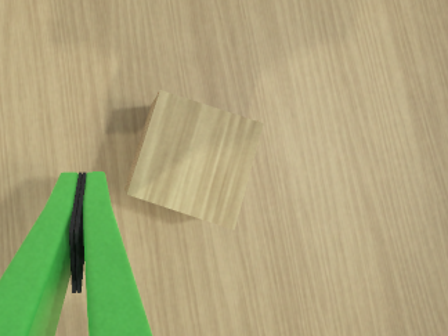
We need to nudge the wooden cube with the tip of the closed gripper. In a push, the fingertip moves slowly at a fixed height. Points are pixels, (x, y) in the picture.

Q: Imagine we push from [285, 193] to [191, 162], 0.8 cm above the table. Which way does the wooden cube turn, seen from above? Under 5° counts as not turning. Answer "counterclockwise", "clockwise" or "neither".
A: neither
